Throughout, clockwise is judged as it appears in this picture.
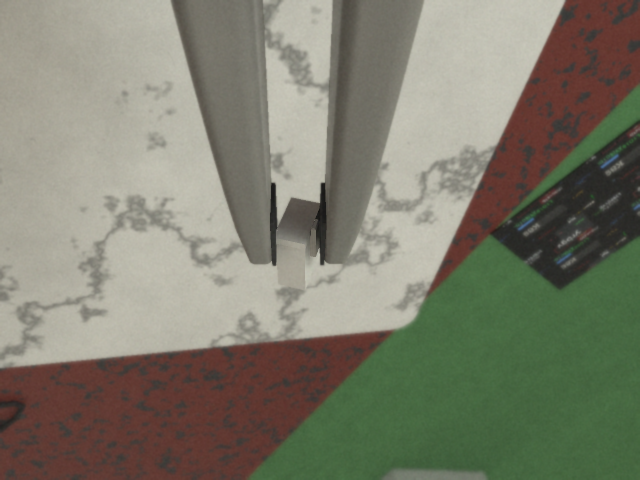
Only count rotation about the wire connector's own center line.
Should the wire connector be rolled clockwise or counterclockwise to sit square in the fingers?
Counterclockwise

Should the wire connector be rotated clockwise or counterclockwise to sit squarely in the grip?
Counterclockwise
